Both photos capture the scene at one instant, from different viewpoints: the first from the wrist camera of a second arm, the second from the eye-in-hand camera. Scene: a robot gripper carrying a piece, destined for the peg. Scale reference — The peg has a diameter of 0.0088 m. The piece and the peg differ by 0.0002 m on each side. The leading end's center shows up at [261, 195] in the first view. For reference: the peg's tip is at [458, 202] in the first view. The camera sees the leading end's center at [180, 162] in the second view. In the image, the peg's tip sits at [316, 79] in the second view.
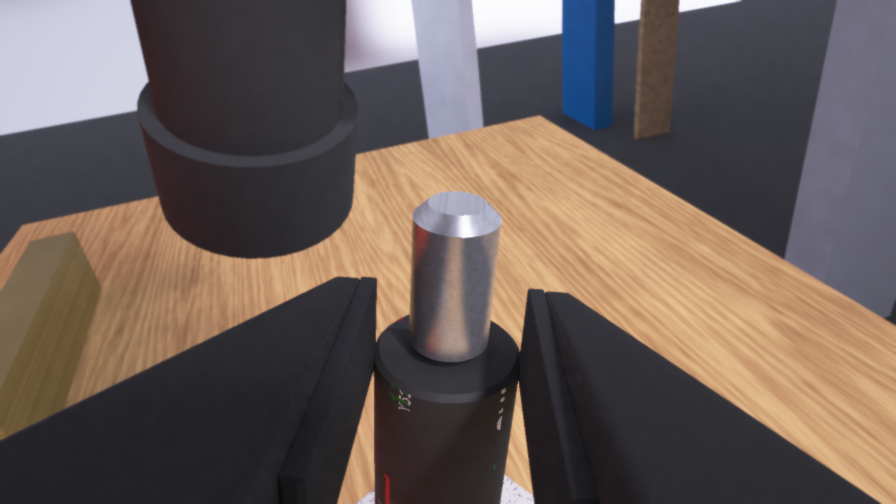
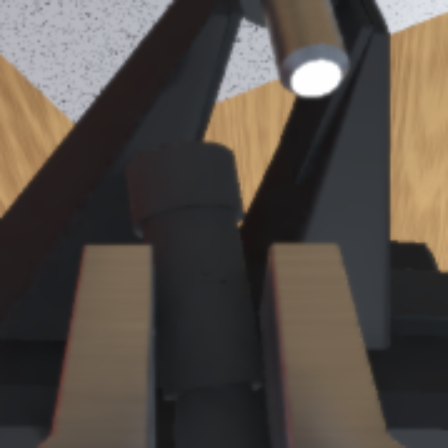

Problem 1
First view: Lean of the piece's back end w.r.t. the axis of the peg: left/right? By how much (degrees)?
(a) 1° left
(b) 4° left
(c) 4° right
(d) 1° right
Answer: c

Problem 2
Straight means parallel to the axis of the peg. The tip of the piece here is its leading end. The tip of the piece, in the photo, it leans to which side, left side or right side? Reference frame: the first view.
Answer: left

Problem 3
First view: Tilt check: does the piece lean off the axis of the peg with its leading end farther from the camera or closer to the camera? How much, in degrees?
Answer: farther, 17°

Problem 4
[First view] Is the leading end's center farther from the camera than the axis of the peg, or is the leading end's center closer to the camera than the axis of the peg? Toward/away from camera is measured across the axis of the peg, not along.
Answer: closer

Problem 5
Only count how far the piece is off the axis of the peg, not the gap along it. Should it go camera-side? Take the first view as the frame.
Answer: No.

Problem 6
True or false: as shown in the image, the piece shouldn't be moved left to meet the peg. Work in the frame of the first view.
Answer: True

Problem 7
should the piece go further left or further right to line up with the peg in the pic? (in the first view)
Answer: further right
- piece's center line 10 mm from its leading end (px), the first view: [250, 76]
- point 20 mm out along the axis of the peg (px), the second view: [351, 209]
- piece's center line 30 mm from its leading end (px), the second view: [216, 405]
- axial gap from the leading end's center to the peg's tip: 5 mm
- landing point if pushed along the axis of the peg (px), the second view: [176, 133]
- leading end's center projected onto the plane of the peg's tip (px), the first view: [266, 250]
